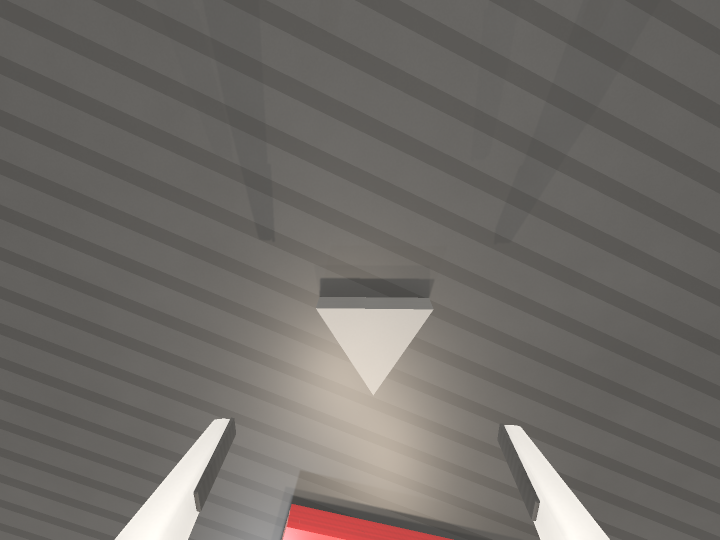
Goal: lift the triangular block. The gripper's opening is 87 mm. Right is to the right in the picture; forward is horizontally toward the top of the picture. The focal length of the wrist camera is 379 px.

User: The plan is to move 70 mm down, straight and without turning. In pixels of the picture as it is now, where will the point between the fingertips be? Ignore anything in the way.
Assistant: [367, 329]

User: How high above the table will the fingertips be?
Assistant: -5 mm

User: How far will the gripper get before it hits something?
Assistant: About 65 mm

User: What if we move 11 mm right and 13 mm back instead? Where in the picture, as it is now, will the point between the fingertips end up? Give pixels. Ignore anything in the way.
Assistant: [398, 460]

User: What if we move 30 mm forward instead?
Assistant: [366, 349]
